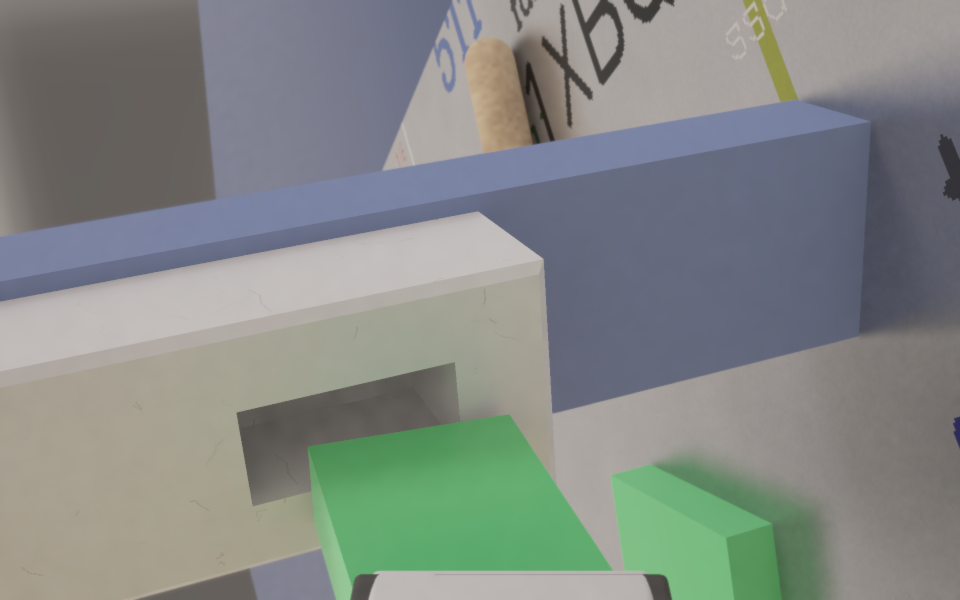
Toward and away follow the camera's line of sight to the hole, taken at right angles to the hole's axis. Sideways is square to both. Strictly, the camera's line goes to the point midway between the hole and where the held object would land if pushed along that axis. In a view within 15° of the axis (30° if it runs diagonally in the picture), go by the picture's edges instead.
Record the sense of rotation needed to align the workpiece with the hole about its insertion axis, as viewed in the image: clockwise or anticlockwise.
anticlockwise

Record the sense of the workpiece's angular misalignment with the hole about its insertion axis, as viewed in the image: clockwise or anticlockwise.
clockwise

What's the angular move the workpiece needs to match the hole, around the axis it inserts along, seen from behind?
3 degrees counterclockwise

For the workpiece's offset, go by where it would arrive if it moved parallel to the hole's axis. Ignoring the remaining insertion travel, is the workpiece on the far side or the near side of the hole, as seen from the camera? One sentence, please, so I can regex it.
It is on the far side.

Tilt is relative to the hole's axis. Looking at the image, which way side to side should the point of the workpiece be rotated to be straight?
Left

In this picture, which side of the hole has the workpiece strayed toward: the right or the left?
It has strayed toward the right.

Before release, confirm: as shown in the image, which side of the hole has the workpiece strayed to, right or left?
Right
